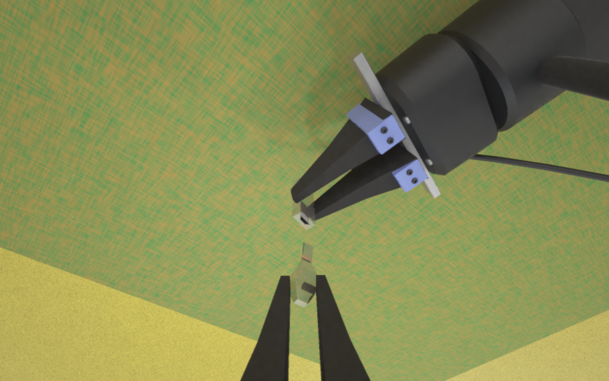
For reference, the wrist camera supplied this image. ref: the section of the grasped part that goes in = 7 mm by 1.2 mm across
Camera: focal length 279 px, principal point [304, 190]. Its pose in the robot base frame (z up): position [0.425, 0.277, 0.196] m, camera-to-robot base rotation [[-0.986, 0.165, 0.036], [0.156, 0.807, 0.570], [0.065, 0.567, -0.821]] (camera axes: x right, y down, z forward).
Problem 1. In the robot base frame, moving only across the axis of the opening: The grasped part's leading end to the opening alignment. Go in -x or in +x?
+x

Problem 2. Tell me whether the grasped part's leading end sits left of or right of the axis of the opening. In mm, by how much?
2.4 mm right

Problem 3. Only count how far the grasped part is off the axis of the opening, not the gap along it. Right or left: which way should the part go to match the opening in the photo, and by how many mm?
Left, 2.4 mm

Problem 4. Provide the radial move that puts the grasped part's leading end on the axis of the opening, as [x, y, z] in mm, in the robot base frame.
[1.5, -6.2, 0.0]

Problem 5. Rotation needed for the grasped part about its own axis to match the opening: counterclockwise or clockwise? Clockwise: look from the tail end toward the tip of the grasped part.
Clockwise

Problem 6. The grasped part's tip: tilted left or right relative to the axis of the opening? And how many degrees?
6° right

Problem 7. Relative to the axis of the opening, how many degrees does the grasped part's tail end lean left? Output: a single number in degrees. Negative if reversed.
6

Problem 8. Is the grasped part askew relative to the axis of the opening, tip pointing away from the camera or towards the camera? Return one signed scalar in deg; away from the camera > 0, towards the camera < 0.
5

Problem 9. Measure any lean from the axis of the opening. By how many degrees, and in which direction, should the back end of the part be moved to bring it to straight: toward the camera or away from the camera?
5°, away from the camera

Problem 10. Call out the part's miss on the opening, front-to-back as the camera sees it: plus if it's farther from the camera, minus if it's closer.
+5.9 mm

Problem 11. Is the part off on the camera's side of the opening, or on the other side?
the other side

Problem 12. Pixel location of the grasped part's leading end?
[308, 244]

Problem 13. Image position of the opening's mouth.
[303, 221]

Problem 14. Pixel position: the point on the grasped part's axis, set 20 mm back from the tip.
[305, 268]

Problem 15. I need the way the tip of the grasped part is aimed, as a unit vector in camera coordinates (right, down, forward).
[0.09, -0.52, 0.85]

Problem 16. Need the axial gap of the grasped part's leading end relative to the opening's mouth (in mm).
15.6

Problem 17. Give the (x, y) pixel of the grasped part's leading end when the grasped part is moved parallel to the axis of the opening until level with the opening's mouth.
[307, 227]

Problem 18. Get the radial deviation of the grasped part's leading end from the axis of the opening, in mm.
6.4
